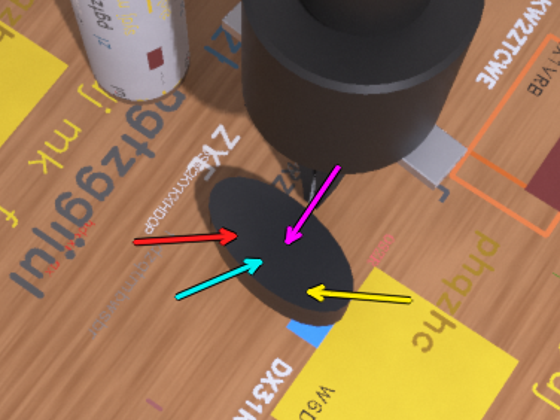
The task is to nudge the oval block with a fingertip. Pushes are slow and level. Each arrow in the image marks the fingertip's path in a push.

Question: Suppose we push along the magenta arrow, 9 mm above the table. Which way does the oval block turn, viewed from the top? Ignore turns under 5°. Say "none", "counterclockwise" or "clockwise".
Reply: none
